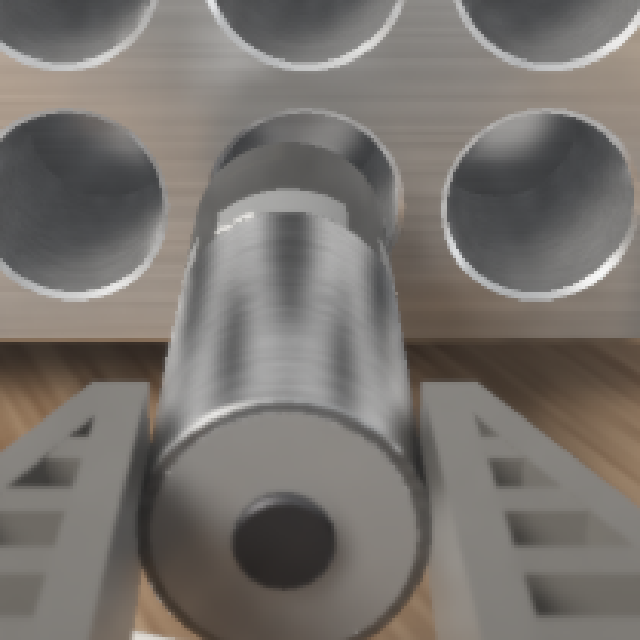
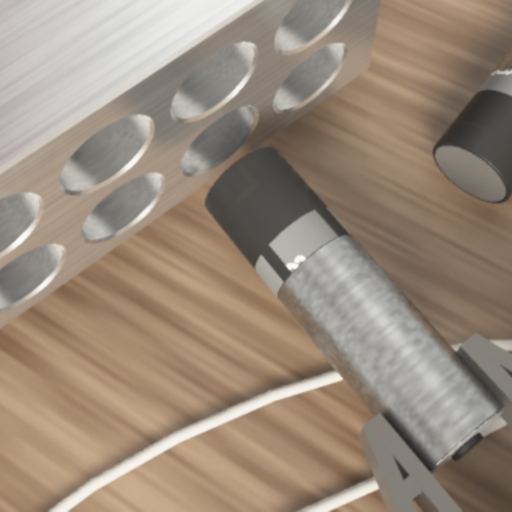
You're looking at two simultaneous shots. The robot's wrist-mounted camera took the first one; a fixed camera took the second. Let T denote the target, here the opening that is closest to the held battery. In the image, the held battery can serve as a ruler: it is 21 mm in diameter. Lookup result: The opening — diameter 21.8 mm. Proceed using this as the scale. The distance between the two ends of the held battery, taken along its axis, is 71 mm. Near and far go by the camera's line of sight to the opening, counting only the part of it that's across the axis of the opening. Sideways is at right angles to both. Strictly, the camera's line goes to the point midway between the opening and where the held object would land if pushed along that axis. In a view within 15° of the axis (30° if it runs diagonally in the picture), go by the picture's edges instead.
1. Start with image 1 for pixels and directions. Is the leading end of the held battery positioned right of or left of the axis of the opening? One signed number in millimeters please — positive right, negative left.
-1.8

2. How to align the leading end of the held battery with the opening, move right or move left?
Right

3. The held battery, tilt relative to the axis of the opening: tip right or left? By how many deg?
0 degrees

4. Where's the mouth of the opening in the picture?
x=305, y=206

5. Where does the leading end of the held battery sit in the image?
x=289, y=233

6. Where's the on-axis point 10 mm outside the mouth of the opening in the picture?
x=306, y=233

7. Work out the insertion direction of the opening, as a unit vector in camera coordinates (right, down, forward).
[0.00, -0.38, 0.93]

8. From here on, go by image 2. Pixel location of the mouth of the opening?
x=220, y=142

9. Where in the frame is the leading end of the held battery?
x=240, y=178

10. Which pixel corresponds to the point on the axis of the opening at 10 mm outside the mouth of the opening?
x=246, y=173

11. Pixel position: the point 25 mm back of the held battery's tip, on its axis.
x=312, y=262

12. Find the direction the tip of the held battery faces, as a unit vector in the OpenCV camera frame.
[-0.57, -0.65, 0.50]

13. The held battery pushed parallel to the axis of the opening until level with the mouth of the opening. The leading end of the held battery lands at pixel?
x=213, y=146

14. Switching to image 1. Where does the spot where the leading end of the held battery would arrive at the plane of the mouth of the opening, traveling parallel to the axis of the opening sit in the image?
x=289, y=206

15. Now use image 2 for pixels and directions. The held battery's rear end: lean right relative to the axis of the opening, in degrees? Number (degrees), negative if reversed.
0
